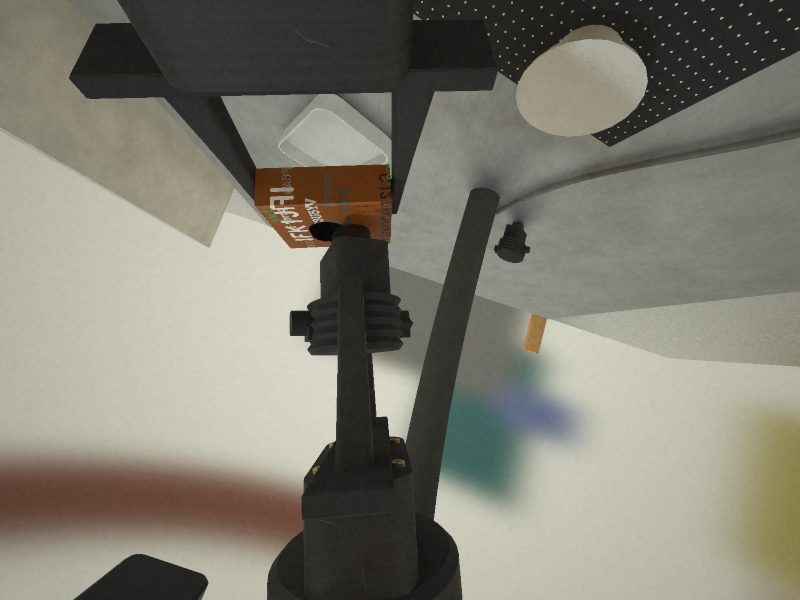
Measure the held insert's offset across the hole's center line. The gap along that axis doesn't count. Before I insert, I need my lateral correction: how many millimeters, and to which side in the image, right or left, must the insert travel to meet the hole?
9.6 mm, left
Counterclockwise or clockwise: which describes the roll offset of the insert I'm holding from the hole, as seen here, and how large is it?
Clockwise, 22°.
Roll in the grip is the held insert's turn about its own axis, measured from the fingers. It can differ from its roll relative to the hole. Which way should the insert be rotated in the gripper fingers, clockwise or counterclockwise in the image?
Counterclockwise
